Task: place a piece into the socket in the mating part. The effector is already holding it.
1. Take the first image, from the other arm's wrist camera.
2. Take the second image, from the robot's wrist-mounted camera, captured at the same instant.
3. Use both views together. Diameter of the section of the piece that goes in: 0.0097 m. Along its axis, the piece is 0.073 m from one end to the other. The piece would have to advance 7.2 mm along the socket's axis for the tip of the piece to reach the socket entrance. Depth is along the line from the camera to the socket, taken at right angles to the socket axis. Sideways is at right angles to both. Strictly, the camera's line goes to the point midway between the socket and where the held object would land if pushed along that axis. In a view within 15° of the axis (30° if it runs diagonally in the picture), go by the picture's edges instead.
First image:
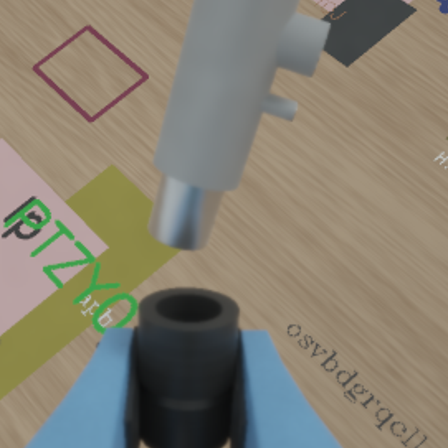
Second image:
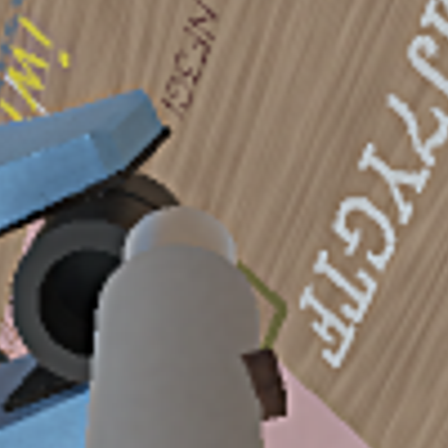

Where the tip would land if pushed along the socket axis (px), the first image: [176, 279]
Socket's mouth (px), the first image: [188, 307]
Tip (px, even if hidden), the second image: [179, 256]
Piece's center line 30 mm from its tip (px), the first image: [237, 31]
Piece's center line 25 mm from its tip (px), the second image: [174, 416]
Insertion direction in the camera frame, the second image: [0.10, -0.46, 0.88]
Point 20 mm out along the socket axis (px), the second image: [62, 371]
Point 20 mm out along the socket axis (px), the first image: [193, 171]
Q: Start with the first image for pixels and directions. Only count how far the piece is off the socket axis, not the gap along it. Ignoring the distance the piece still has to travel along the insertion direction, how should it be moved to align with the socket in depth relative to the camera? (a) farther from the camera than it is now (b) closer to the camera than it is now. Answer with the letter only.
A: b
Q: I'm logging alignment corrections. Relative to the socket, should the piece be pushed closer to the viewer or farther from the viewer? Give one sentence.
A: It should be pushed closer to the viewer.
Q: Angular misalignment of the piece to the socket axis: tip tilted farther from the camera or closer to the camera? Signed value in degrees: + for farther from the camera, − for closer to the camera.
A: 3
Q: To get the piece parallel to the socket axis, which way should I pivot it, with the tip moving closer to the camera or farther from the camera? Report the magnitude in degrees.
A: Closer, 3 deg
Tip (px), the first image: [177, 236]
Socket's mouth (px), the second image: [91, 304]
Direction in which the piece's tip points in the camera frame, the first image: [-0.26, 0.81, 0.53]
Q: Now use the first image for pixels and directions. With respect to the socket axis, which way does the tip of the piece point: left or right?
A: Left
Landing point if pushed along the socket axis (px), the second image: [186, 236]
